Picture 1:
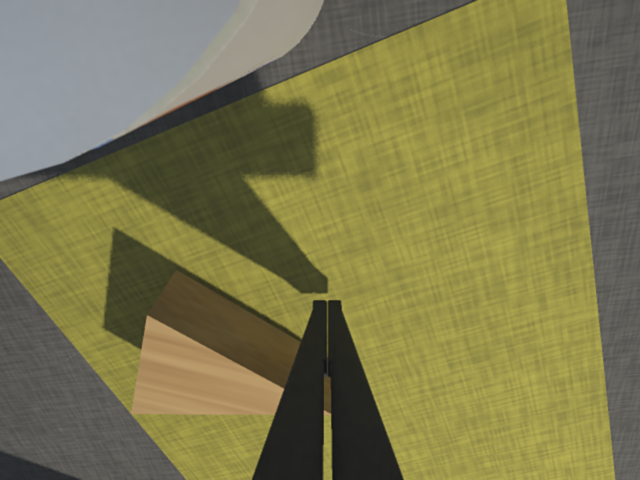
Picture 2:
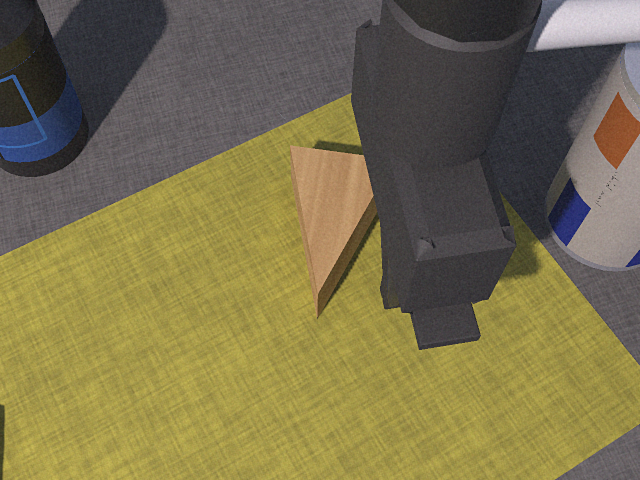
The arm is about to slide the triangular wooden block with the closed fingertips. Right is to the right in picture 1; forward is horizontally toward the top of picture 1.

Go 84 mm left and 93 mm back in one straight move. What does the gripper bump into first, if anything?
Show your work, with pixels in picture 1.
Path of the gripper's tip: (327, 308) to (168, 449)
Height above the table: 9 mm to 9 mm
After 21 mm, a finger hits the triangular wooden block at (271, 383).
Answer: The triangular wooden block
